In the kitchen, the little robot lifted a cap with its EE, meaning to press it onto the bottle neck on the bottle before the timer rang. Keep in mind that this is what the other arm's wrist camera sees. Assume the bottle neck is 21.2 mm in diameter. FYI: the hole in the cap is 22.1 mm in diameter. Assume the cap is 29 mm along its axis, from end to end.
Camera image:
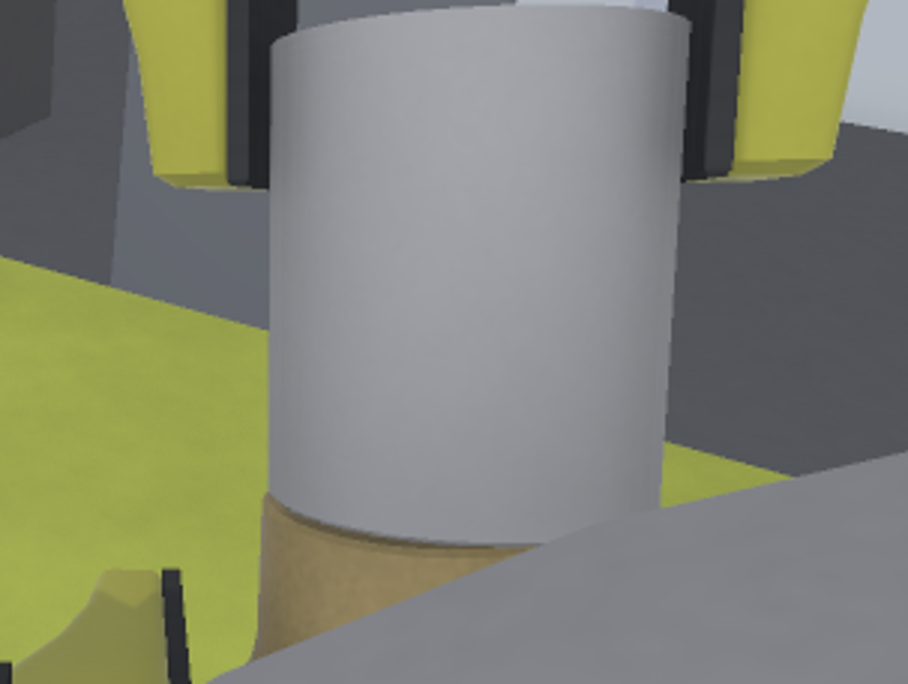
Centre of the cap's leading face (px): (454, 493)
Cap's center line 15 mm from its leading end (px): (462, 265)
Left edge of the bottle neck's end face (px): (269, 490)
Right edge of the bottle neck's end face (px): (558, 516)
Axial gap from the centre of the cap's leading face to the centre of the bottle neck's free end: 2.6 mm
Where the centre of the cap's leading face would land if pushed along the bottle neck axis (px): (452, 530)
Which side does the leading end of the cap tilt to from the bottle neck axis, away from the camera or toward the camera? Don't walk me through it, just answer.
Toward
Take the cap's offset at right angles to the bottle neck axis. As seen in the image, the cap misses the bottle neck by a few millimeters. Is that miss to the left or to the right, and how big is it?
To the right, 3.0 mm
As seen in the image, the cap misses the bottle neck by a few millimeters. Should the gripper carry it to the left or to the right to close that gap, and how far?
To the left, 3.0 mm
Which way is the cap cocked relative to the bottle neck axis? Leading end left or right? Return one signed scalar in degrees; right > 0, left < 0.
2
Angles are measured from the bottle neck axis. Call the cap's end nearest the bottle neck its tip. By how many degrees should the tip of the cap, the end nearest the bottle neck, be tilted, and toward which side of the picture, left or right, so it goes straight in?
2° to the left
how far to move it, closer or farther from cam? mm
farther, 5.7 mm
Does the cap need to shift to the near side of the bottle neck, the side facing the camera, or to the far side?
far
